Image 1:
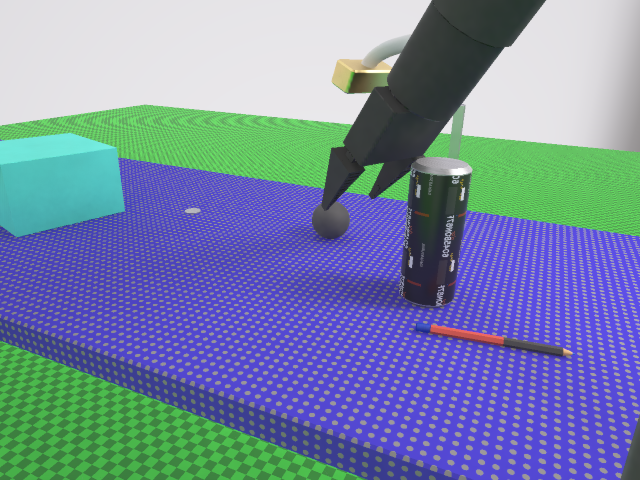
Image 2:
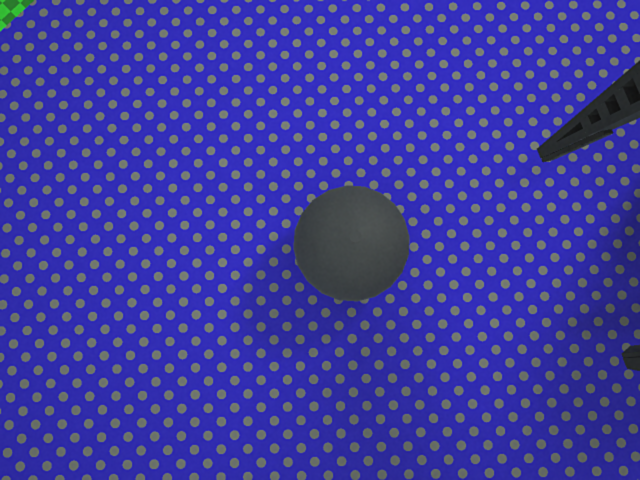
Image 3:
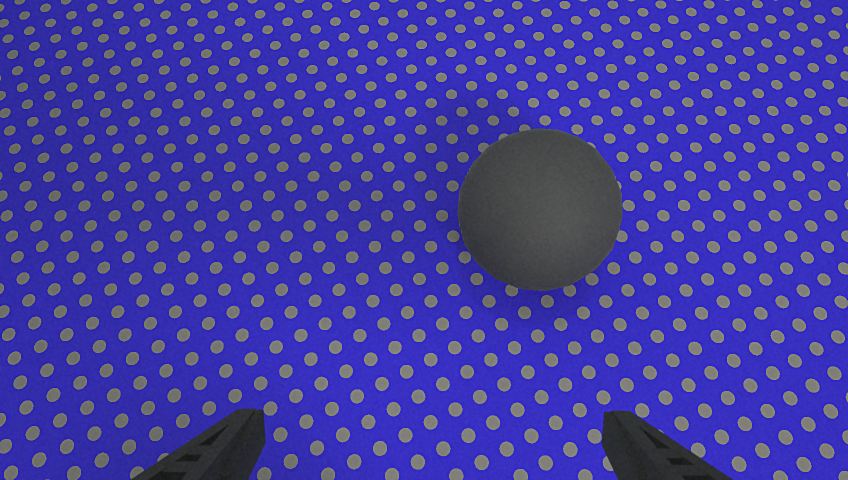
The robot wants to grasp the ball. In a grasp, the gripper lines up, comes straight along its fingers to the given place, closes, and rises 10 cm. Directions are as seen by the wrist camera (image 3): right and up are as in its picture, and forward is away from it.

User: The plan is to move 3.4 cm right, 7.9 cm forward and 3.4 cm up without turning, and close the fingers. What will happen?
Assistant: It's held firmly, and lifts cleanly.
